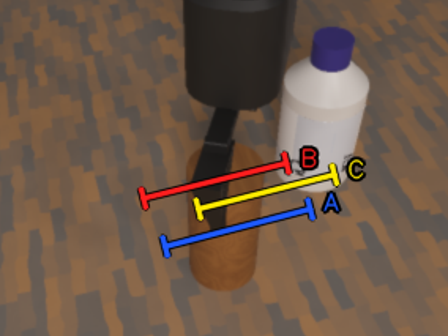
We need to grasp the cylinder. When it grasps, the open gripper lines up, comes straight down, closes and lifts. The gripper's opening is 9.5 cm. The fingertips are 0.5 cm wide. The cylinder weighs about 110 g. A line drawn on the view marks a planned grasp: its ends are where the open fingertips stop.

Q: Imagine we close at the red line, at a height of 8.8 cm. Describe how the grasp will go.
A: It's held firmly, and lifts cleanly.
